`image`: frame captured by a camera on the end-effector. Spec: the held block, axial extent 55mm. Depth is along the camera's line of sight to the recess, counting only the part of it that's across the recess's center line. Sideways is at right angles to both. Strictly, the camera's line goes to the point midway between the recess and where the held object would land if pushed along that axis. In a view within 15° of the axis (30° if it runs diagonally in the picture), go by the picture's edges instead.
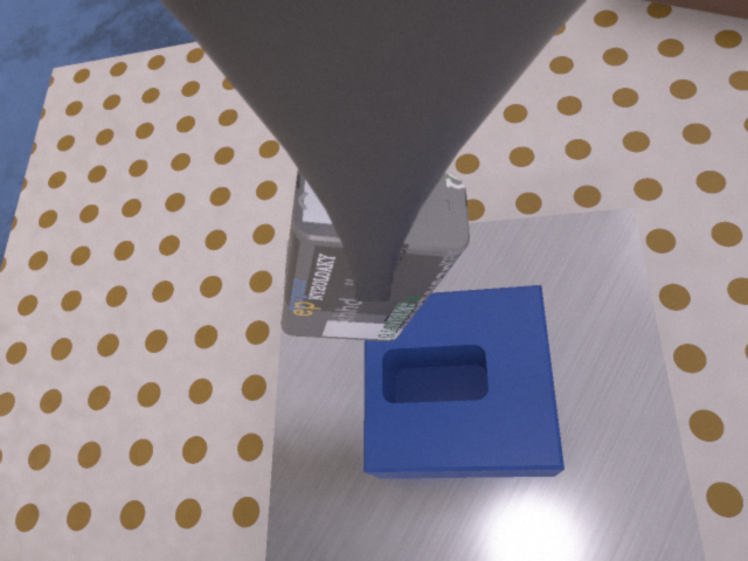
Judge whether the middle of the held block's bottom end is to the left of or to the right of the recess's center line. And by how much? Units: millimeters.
left, 13.4 mm

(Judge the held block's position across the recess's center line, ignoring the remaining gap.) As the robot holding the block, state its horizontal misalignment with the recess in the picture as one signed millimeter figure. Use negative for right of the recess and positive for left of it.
+13.4 mm

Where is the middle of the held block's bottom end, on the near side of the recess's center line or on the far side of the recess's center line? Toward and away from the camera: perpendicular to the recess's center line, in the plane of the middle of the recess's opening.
far side

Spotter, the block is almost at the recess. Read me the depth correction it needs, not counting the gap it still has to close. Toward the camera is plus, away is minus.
+19.1 mm

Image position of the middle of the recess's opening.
[433, 373]

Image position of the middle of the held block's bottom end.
[341, 309]

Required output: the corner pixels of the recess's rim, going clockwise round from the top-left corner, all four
[382, 349], [485, 343], [489, 399], [382, 403]

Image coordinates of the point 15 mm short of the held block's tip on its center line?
[350, 288]

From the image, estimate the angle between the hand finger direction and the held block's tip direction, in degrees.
11.0°

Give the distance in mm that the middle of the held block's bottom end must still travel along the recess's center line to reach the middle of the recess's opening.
Can't tell exactly from nearly end-on: roughly 22 to 40 mm. A side view would help.

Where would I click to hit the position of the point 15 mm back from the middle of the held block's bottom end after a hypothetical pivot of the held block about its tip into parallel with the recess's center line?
[326, 289]
